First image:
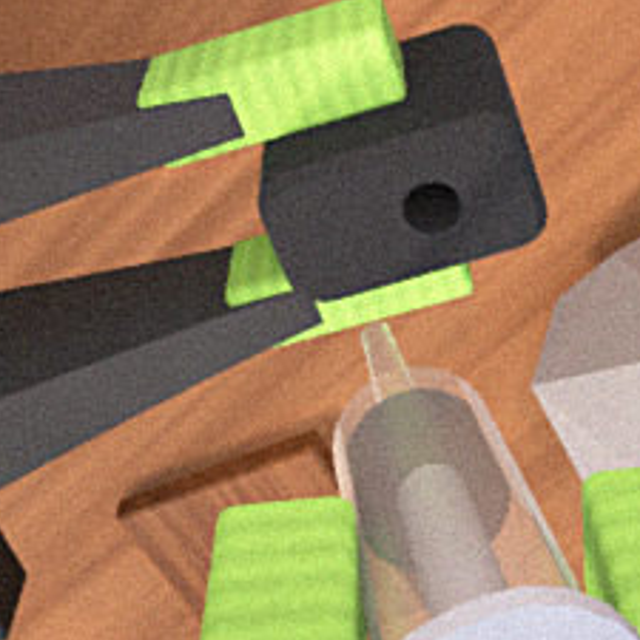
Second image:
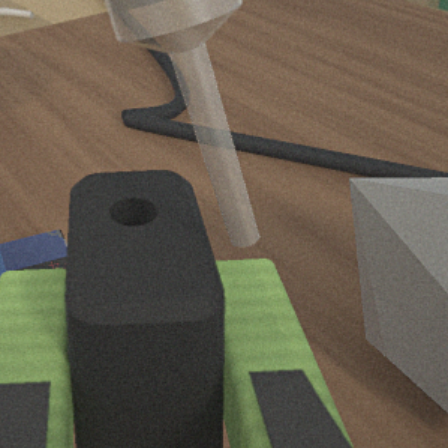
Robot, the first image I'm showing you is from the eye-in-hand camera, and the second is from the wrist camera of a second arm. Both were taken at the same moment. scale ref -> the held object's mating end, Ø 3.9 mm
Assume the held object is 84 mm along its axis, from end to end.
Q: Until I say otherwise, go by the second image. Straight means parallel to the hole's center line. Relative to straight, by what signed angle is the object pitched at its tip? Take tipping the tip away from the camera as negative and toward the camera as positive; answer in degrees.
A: +8°
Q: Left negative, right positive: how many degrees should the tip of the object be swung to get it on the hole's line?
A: -16°
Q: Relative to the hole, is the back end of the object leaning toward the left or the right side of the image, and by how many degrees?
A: Toward the left side, 16 degrees
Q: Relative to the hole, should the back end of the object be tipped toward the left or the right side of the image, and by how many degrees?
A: Toward the right side, 16 degrees
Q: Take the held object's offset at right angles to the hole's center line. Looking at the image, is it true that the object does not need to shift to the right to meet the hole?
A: Yes
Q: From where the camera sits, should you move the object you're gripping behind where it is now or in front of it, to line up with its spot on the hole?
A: Behind
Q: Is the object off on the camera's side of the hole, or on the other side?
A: the camera's side
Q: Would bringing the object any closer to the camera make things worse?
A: Yes
